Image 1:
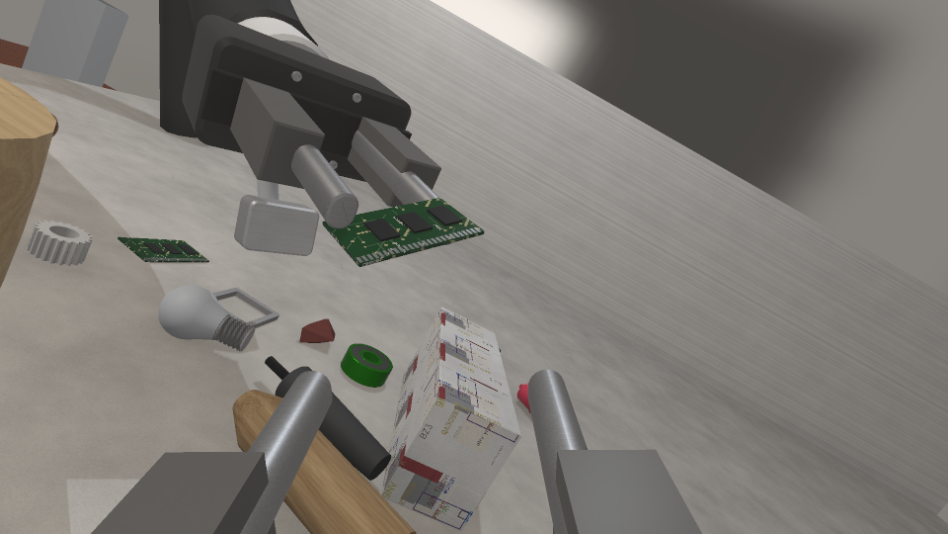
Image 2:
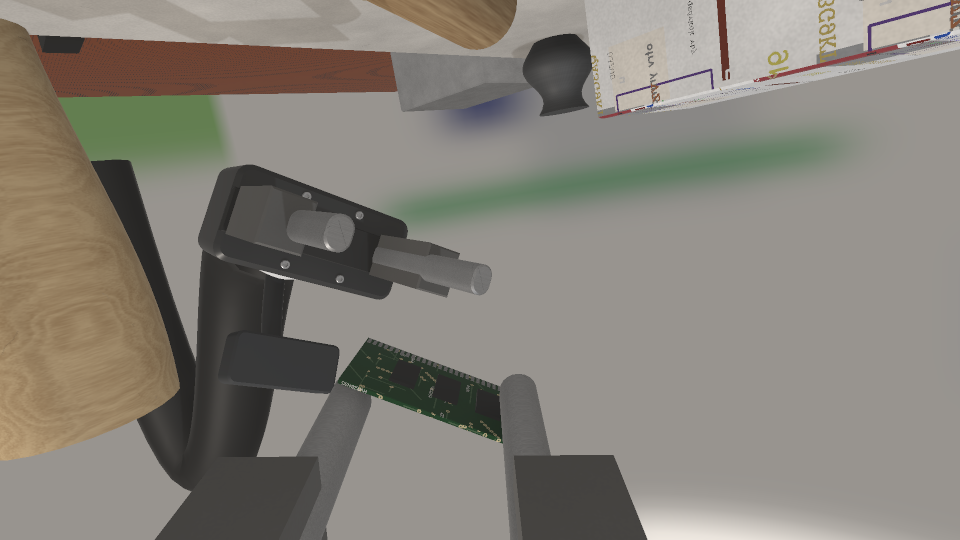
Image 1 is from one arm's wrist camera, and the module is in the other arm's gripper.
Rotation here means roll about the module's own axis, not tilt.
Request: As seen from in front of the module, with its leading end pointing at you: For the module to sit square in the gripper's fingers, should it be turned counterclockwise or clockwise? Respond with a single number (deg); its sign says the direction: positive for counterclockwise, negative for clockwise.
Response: -21
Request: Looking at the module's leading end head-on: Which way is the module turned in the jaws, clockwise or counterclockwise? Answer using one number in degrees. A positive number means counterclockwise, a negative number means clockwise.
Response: 21
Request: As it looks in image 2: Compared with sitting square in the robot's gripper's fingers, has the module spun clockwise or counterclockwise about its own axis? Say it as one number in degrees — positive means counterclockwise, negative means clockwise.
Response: -21
